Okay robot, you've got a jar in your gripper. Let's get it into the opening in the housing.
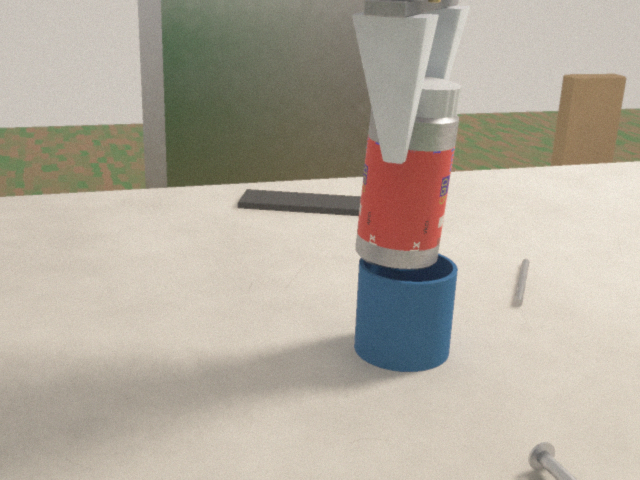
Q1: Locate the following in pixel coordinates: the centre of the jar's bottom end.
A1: [395, 256]
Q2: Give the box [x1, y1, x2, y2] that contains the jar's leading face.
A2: [358, 242, 432, 271]
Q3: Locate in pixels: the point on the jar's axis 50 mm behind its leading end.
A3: [409, 155]
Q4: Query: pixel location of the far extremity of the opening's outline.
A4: [408, 248]
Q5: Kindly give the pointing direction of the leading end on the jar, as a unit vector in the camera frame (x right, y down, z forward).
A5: [-0.09, 0.93, 0.36]
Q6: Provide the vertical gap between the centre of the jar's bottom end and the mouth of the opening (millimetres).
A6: 3 mm
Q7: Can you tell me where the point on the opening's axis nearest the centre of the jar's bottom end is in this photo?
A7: [408, 257]
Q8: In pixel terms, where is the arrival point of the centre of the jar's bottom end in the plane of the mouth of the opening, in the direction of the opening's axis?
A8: [395, 263]
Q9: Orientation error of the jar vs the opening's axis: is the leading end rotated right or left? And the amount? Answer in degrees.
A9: left, 3 degrees
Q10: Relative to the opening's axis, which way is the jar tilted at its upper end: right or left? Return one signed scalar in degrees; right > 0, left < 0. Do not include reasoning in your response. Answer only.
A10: +3
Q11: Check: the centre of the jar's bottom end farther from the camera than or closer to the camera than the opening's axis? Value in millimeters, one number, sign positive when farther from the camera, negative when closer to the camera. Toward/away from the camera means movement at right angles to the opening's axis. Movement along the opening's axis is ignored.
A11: 0
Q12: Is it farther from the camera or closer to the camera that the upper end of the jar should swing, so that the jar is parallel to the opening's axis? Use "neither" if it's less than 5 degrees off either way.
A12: neither
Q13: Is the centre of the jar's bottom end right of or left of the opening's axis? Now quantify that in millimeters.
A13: left, 6 mm
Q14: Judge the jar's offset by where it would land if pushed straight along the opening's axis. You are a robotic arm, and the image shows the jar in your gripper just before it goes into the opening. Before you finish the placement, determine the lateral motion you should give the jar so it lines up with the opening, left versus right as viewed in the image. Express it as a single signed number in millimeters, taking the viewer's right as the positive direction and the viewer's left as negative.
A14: +6 mm
